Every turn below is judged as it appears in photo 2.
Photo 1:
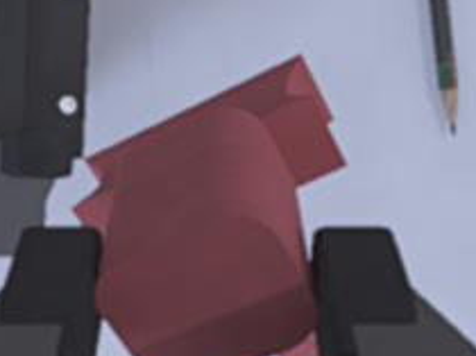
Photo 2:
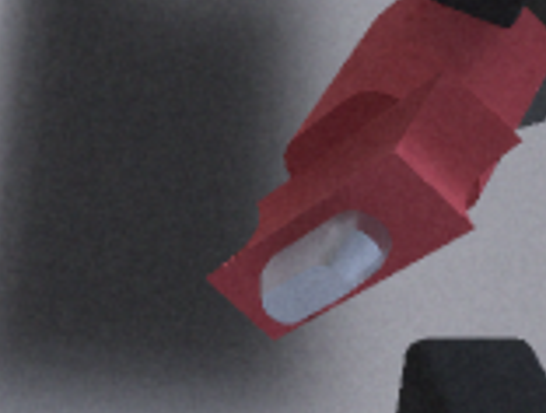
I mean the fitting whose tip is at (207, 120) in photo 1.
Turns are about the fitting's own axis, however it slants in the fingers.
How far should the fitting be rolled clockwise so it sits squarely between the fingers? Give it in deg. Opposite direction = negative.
-28
